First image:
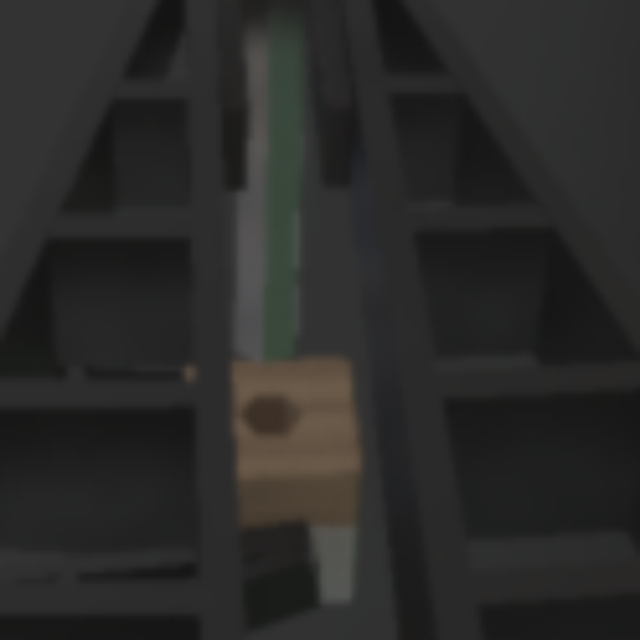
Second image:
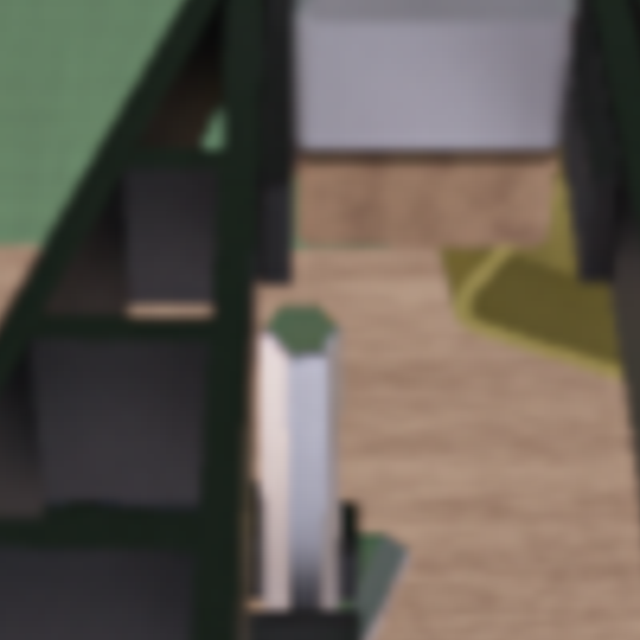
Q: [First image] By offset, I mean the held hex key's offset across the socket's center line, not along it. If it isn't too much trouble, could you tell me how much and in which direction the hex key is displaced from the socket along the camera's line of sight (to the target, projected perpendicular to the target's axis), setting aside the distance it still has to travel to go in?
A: 8 mm toward the camera
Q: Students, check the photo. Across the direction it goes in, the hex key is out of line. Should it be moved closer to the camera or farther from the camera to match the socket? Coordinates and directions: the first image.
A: Farther
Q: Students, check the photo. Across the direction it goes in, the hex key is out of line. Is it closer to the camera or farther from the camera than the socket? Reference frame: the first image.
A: Closer
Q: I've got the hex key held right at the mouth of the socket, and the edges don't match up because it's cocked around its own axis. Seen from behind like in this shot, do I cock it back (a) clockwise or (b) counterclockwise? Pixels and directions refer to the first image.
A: a
